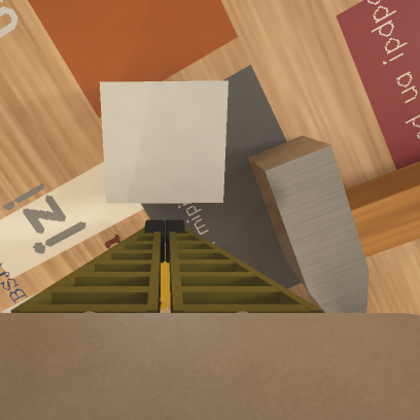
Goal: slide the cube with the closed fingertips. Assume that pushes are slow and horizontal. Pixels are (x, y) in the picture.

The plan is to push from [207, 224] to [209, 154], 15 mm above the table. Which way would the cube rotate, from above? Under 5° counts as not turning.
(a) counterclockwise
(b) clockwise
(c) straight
a
